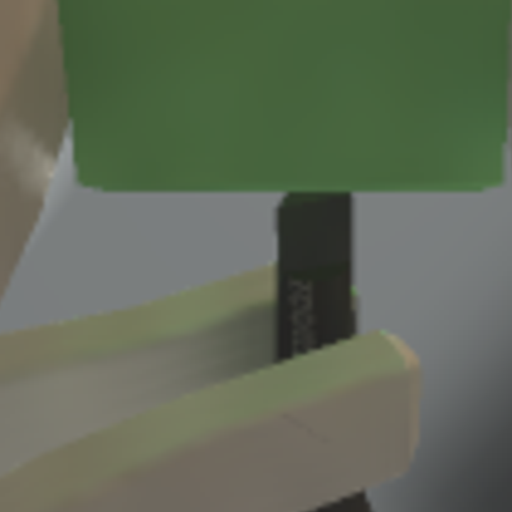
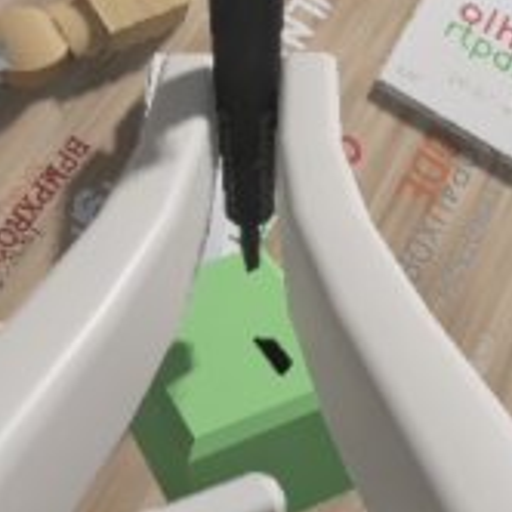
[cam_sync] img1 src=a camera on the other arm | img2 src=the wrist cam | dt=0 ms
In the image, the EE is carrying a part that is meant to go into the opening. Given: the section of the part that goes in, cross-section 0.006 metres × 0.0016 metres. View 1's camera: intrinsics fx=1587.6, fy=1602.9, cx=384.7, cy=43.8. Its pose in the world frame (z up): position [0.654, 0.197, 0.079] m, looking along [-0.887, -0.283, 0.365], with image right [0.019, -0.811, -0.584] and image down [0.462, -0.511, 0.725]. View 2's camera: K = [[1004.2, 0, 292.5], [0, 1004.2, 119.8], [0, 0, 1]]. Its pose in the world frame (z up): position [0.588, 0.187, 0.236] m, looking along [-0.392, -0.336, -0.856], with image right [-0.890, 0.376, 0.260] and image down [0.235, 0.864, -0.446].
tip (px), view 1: (312, 195)
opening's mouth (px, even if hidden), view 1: (221, 98)
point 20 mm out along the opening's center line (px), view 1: (233, 322)
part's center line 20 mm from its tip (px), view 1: (317, 401)
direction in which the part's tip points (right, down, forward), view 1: [0.00, -0.88, -0.48]
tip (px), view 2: (250, 257)
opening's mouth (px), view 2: (274, 353)
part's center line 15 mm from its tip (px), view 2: (248, 138)
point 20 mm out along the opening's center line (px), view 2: (271, 200)
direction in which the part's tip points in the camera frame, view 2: [-0.01, 0.87, 0.49]
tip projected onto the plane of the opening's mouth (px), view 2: (252, 317)
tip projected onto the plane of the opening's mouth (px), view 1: (309, 95)
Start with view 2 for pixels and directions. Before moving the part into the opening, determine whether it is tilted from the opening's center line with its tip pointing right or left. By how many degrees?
1° left
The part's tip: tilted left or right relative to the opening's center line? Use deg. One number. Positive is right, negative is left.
-1
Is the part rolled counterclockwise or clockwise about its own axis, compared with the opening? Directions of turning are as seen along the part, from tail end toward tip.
clockwise
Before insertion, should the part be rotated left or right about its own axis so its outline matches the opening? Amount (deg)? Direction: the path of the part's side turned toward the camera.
17° right
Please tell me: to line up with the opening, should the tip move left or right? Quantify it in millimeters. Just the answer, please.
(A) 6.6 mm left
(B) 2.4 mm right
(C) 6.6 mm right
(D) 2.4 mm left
B
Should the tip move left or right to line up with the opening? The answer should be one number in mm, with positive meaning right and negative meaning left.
2.4
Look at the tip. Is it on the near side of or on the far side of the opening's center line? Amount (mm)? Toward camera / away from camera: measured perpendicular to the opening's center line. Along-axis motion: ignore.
6.0 mm to the far side
